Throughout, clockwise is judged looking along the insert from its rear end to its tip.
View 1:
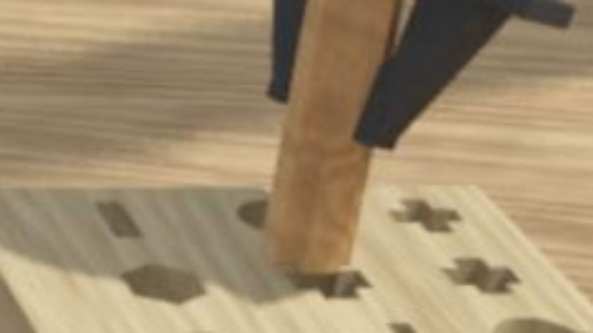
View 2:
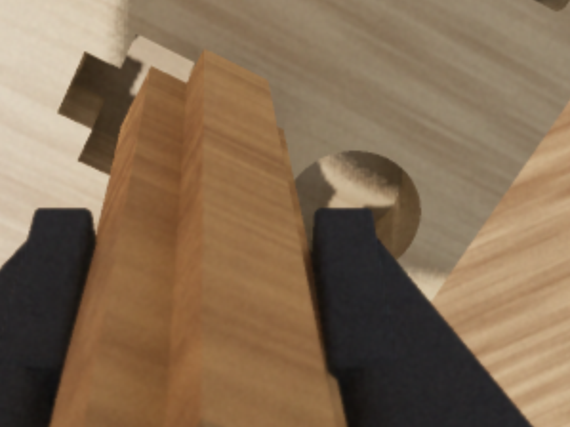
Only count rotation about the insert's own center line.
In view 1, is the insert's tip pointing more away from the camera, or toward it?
away

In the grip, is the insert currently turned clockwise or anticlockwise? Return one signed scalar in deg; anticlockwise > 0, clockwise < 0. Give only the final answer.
-28
